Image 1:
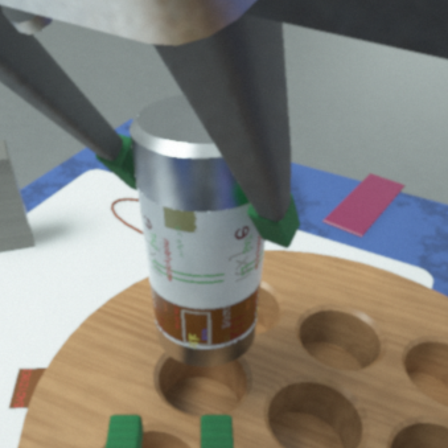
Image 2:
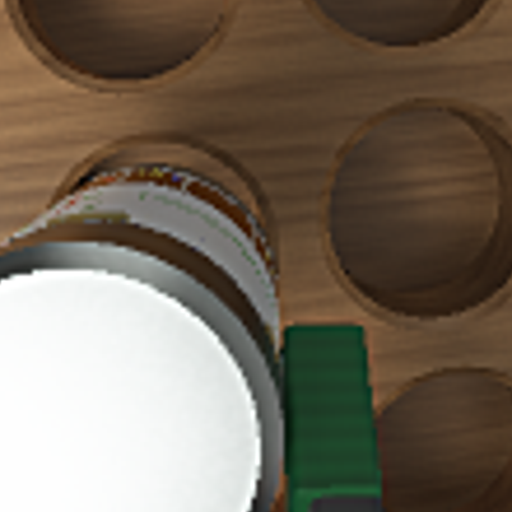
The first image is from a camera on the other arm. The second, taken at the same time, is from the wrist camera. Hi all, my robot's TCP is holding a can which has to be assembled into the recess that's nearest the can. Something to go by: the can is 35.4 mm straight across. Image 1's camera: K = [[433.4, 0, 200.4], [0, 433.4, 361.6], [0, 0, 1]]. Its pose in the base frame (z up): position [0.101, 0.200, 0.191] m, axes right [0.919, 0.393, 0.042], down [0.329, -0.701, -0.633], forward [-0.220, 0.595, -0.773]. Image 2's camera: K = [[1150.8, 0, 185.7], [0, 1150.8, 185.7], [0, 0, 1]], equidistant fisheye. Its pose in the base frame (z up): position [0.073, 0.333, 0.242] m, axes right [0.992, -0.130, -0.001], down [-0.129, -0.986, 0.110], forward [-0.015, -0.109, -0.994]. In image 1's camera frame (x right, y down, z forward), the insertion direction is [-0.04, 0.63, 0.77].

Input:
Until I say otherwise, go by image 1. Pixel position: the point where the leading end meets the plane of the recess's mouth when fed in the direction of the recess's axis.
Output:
(203, 375)
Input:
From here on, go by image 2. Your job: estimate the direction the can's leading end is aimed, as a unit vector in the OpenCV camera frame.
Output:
[0.07, -0.12, 0.99]
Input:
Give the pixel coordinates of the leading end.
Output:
(155, 281)
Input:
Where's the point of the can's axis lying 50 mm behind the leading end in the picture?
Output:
(111, 375)
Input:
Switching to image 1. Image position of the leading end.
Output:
(206, 333)
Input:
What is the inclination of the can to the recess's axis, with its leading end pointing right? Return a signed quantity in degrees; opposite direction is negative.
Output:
+4
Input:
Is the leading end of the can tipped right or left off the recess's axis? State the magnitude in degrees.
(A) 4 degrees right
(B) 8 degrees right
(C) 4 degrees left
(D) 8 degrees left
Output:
A
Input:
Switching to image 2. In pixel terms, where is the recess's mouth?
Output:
(159, 252)
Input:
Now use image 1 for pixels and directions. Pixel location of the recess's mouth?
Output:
(203, 375)
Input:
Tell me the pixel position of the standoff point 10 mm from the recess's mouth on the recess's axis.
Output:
(204, 360)
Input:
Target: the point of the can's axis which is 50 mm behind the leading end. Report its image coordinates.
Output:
(204, 205)
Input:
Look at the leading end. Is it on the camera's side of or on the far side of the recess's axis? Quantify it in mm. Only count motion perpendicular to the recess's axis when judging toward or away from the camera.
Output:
0 mm
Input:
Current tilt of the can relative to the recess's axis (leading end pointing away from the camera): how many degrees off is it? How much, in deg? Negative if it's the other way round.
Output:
-1
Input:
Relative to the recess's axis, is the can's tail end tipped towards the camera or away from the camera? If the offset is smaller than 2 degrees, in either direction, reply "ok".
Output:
ok
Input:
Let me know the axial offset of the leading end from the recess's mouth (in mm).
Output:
25 mm
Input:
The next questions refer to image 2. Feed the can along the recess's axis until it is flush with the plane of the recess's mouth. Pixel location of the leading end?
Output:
(159, 252)
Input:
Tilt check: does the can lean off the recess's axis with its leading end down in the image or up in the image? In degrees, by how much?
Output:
0 degrees
